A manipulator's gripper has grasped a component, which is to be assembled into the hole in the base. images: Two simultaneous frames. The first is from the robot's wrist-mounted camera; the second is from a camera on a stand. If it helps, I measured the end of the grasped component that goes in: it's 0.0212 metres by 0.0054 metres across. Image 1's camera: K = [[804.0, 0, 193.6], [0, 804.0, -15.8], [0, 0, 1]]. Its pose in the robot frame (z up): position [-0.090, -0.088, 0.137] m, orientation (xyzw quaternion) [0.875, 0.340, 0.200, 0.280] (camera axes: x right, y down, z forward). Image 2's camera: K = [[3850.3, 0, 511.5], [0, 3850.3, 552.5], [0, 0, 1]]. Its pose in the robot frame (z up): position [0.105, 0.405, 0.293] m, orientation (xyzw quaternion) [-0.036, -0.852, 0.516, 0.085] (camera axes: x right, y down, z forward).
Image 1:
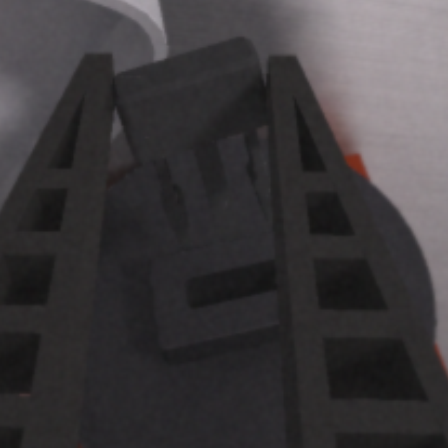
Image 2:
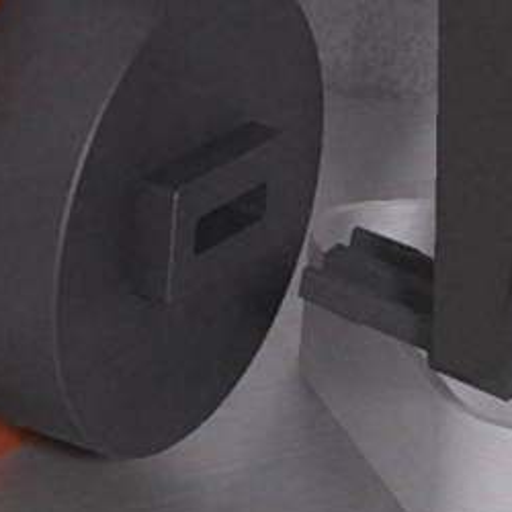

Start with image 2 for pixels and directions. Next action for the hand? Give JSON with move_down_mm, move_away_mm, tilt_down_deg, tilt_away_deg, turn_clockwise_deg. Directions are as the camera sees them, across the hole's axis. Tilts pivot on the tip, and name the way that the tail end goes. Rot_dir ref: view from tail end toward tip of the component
{"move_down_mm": -1.9, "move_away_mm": -1.0, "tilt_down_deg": -5, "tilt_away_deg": -6, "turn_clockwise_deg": 4}
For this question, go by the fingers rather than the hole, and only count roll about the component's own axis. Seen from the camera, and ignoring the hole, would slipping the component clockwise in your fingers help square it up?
Yes
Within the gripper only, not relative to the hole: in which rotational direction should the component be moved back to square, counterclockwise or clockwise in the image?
Clockwise
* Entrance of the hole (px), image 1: (239, 282)
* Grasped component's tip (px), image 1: (226, 223)
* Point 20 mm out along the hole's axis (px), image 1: (228, 228)
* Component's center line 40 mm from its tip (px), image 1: (182, 67)
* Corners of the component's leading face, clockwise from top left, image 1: (176, 228), (269, 198), (277, 219), (182, 249)
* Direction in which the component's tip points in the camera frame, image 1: [0.20, 0.81, 0.54]
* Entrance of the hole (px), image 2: (231, 218)
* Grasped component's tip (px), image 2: (327, 260)
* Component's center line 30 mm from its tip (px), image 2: (490, 330)
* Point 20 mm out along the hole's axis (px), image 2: (336, 251)
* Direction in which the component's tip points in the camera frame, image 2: [-0.88, -0.39, 0.27]
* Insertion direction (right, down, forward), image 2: [-0.88, -0.30, 0.37]
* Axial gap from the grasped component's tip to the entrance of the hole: 18.5 mm
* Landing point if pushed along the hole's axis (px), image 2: (230, 230)
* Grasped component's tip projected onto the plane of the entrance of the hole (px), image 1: (236, 273)
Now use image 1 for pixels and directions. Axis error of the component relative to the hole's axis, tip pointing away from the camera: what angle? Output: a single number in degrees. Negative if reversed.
-7
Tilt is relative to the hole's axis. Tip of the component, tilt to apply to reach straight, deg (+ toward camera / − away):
-7°
